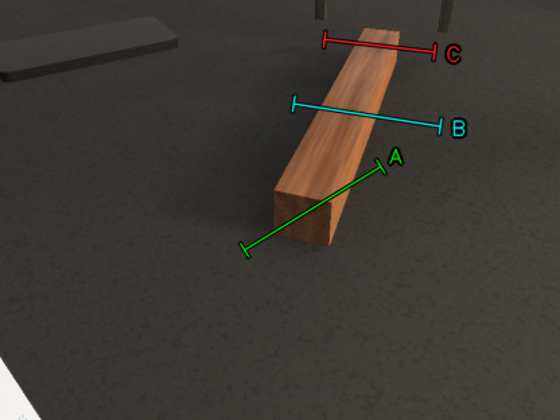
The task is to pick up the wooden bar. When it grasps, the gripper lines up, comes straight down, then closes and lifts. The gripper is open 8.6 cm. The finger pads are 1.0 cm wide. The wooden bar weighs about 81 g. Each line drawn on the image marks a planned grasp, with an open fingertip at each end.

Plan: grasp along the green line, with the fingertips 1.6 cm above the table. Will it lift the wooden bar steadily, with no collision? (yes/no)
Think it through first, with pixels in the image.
Open fingertips: (244, 250) and (380, 166)
Way in: clear.
The fingers overlap it by 0.8 cm from their tips.
They only catch its edge, so the first finger pushes it aside.
Answer: no
